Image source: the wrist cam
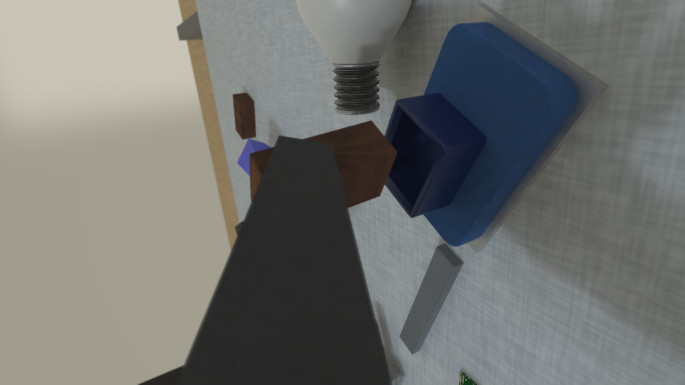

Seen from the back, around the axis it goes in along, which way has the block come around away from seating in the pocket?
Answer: Clockwise
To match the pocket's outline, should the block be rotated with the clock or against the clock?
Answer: against
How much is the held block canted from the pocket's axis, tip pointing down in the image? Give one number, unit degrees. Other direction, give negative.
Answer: -4
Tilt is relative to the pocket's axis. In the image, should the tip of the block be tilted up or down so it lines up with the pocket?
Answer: down
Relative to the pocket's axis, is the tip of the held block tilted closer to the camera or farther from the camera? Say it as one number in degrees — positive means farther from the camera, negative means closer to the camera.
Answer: -2
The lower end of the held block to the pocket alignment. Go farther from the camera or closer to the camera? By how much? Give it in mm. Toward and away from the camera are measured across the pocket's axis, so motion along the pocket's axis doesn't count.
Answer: farther, 4.3 mm
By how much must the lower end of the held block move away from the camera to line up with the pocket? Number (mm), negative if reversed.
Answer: +4.3
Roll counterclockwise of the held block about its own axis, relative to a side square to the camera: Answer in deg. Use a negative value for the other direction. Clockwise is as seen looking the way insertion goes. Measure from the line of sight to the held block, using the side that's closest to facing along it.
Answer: +34
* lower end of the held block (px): [377, 159]
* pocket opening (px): [404, 160]
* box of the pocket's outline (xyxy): [379, 110, 436, 208]
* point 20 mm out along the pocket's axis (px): [366, 170]
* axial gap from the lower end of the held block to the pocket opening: 16.2 mm
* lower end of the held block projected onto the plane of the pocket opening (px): [408, 151]
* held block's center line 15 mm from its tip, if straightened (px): [345, 167]
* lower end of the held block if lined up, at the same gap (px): [373, 168]
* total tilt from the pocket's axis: 4°
